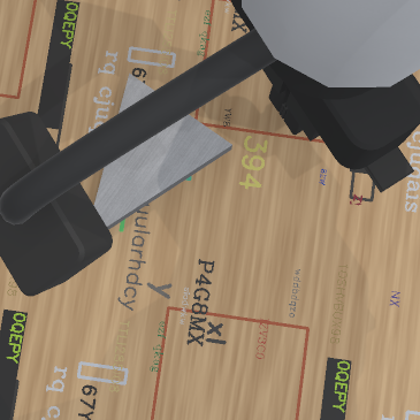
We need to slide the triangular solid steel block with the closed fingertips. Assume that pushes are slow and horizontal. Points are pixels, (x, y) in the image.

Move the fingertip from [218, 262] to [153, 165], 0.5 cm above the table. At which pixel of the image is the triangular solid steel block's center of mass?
[149, 154]

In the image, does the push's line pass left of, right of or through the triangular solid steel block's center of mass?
Through it

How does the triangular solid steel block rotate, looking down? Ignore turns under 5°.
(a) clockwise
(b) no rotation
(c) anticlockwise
b
